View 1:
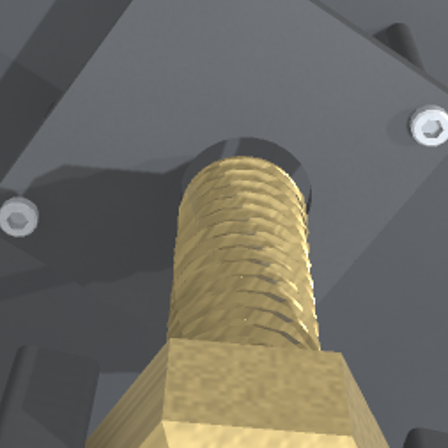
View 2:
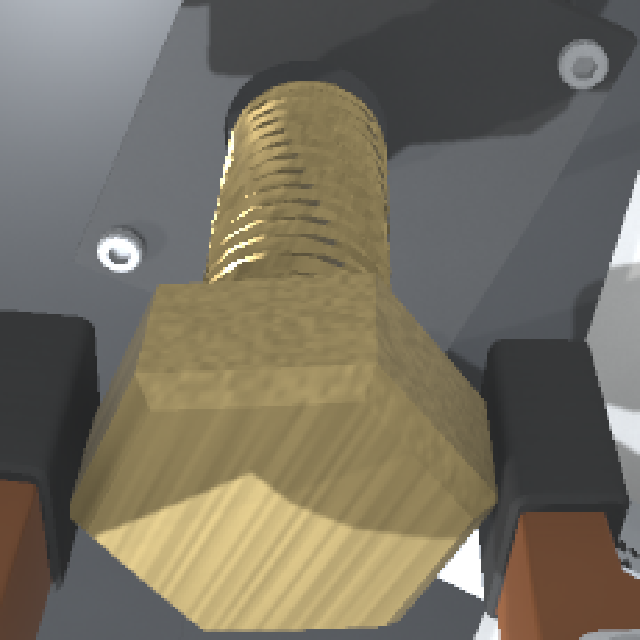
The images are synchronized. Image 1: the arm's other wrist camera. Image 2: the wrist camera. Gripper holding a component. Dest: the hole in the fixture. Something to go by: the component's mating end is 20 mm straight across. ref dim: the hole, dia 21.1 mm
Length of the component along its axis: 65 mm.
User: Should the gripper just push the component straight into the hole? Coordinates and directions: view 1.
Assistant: Yes. It's lined up and straight, so guide it straight in.
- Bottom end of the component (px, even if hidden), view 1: [242, 209]
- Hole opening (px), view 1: [245, 196]
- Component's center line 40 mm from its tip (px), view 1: [242, 392]
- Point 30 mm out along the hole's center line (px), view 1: [244, 318]
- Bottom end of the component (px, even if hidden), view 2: [308, 146]
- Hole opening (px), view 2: [305, 134]
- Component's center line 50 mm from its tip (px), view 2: [286, 411]
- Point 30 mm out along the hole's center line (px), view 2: [295, 266]
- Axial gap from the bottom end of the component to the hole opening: 4 mm
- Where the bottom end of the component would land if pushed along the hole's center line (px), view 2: [308, 133]
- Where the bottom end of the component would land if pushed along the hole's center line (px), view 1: [242, 196]
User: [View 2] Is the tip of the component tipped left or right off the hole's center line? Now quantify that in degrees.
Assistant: 0 degrees
